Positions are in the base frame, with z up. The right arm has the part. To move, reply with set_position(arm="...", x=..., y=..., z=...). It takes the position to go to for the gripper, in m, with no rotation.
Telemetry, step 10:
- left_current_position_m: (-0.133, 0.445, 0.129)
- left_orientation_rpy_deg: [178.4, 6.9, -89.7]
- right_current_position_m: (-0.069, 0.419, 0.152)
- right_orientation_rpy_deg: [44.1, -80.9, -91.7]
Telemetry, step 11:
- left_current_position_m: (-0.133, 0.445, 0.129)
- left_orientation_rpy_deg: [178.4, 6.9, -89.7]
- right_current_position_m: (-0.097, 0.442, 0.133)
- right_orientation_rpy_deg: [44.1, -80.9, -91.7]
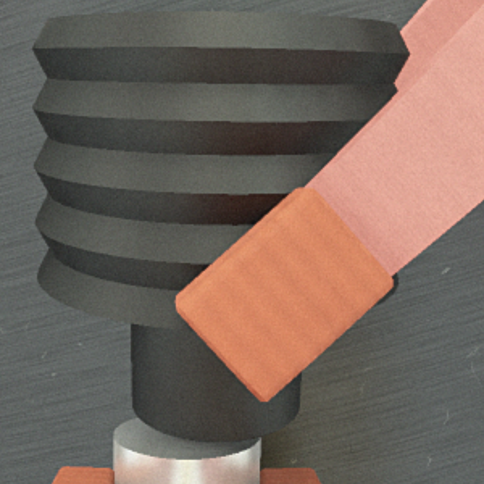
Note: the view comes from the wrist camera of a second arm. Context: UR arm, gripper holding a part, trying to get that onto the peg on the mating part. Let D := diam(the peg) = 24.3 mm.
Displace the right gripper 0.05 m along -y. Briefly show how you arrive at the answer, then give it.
Now at (-0.097, 0.442, 0.133)
Move by (0.000, -0.050, 0.000)
x: -0.097 + 0.000 = -0.097
y: 0.442 - 0.050 = 0.392
z: 0.133 + 0.000 = 0.133
Answer: set_position(arm="right", x=-0.097, y=0.392, z=0.133)
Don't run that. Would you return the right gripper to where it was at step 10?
set_position(arm="right", x=-0.069, y=0.419, z=0.152)
